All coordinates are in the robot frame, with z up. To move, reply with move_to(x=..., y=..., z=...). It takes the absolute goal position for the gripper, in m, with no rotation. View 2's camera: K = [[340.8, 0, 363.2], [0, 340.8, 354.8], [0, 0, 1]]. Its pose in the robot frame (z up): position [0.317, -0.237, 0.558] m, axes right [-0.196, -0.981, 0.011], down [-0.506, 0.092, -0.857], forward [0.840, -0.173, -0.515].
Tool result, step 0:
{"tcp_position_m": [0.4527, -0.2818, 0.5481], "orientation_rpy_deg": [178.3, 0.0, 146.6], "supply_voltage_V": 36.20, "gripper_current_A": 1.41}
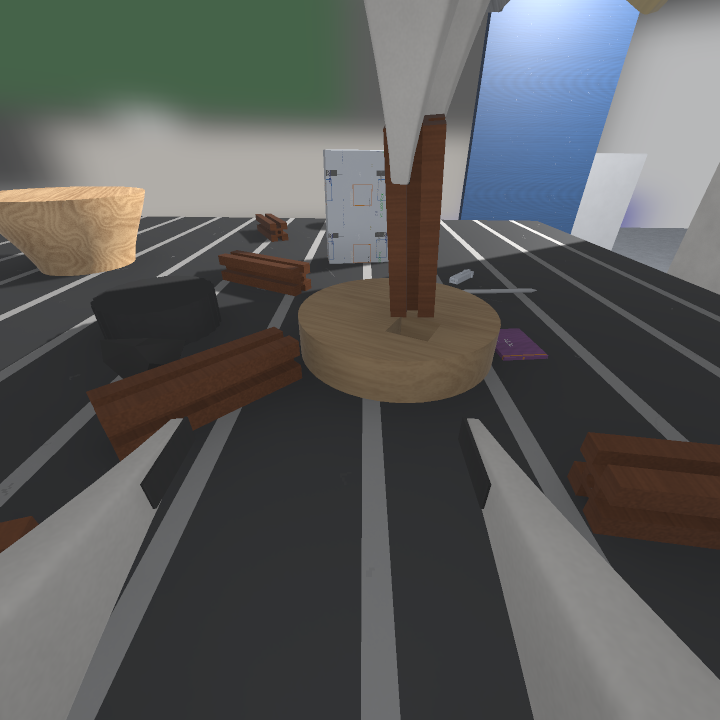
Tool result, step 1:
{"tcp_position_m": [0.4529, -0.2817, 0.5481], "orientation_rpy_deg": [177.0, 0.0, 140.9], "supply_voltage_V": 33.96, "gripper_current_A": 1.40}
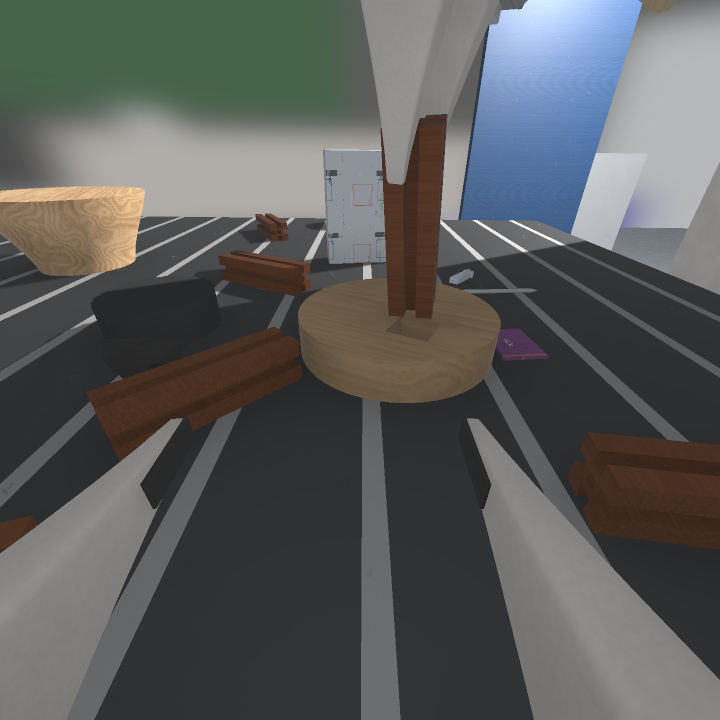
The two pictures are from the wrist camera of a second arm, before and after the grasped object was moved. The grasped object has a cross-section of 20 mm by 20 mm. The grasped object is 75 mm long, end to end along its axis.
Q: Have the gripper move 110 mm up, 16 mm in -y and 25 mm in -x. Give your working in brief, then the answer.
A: Now at [0.4529, -0.2817, 0.5481]
Move by [-0.0250, -0.0160, 0.1100]
x: 0.4529 - 0.0250 = 0.4279
y: -0.2817 - 0.0160 = -0.2977
z: 0.5481 + 0.1100 = 0.6581
So: move_to(x=0.4279, y=-0.2977, z=0.6581)
